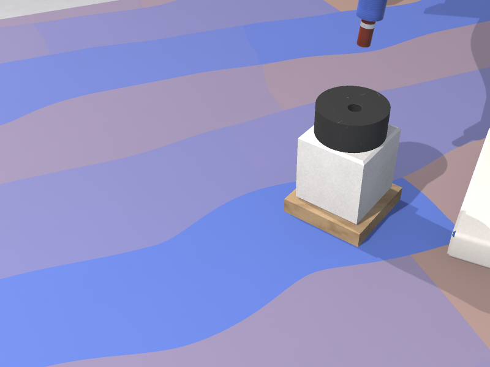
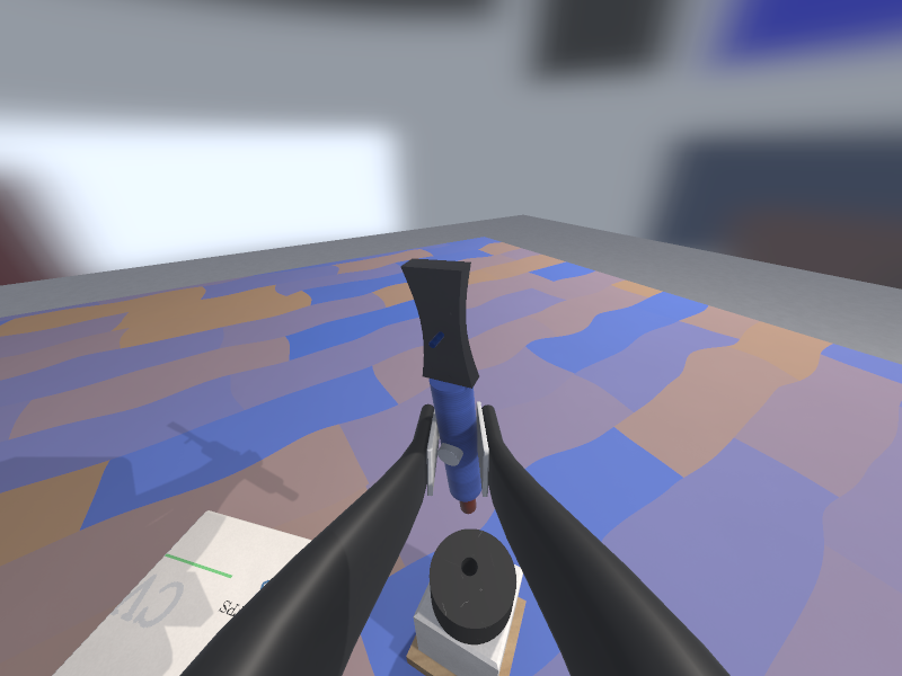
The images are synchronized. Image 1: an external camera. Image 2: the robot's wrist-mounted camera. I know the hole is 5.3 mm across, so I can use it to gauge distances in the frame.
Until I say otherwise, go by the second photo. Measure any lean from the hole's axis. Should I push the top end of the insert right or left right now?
Right
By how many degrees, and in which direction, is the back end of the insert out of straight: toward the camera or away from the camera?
3°, toward the camera
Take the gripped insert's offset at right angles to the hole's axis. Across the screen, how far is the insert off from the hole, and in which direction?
1.0 mm to the left
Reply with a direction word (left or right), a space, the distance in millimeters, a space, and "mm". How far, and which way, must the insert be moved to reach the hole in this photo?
right 1.0 mm
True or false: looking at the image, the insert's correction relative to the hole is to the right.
True
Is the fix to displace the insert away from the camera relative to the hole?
No
